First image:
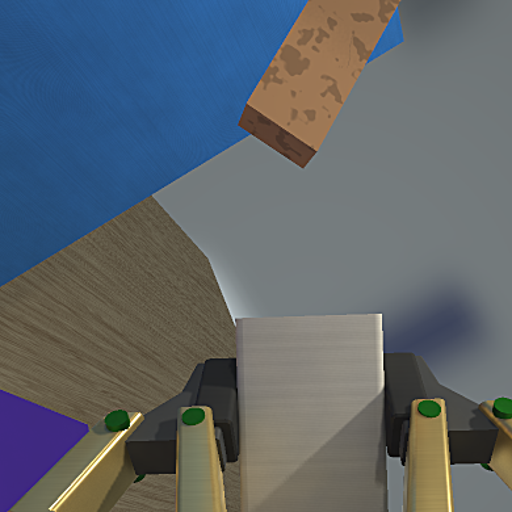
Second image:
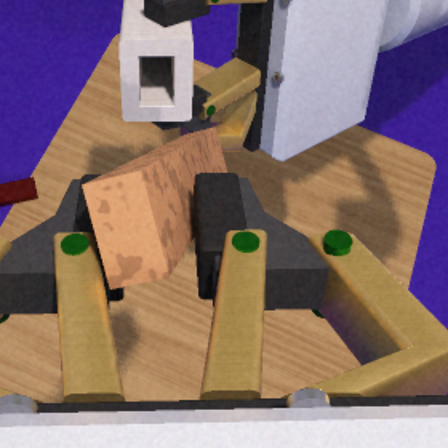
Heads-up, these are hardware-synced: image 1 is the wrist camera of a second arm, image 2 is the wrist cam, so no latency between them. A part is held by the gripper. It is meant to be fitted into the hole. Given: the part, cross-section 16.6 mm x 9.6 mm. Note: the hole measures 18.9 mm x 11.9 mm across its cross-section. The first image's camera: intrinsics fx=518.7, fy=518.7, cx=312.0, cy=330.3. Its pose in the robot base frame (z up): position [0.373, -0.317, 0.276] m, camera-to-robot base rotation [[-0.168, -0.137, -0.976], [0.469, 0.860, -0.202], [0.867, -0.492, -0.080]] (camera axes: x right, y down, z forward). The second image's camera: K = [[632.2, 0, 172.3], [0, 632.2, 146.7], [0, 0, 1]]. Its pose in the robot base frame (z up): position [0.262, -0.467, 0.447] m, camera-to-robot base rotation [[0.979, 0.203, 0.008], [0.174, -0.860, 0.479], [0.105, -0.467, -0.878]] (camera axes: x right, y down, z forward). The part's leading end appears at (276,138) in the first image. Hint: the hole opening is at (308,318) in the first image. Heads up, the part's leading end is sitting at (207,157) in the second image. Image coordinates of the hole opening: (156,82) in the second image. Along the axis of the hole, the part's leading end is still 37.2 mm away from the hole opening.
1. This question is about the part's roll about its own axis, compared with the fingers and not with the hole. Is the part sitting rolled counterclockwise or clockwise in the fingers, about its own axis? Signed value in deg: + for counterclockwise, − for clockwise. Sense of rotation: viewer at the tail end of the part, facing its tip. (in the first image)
14
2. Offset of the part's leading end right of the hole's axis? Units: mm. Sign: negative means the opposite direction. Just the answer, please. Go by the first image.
-5.9
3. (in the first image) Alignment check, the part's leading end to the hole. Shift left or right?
right
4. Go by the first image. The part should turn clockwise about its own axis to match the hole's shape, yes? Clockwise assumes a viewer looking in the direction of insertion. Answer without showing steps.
yes
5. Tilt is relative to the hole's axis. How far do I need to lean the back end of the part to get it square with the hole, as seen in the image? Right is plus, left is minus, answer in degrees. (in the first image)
-28°
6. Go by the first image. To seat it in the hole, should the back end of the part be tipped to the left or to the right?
left
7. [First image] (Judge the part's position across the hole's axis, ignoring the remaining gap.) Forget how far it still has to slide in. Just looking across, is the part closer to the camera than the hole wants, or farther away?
closer
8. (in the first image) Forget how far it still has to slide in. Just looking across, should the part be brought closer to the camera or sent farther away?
farther away
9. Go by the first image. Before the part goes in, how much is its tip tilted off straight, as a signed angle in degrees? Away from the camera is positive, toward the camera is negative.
-13°
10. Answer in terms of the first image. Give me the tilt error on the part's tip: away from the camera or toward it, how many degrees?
Toward the camera, 13°
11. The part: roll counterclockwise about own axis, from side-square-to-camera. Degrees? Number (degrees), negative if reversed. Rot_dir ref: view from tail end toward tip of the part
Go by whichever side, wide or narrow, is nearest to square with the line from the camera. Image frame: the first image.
0
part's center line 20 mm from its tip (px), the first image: (318,65)
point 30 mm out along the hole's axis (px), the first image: (304,191)
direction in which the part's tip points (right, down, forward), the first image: [-0.44, 0.87, -0.22]
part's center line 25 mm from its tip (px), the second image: (195,168)
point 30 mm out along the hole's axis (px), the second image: (157,129)
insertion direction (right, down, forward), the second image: [-0.02, -0.56, 0.83]
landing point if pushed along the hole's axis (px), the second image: (199,95)
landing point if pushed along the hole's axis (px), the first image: (281,316)
